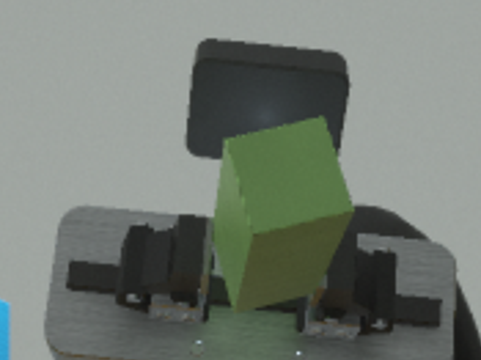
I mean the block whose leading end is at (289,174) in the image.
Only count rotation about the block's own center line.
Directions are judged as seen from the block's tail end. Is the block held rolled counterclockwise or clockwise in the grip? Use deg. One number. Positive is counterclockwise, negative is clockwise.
-21
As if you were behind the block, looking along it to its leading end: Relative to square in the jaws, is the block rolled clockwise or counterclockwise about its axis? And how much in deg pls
21° clockwise
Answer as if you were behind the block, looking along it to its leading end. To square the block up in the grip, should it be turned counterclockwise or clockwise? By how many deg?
21° counterclockwise
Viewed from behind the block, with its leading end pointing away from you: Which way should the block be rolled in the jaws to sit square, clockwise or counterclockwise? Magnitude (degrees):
21° counterclockwise
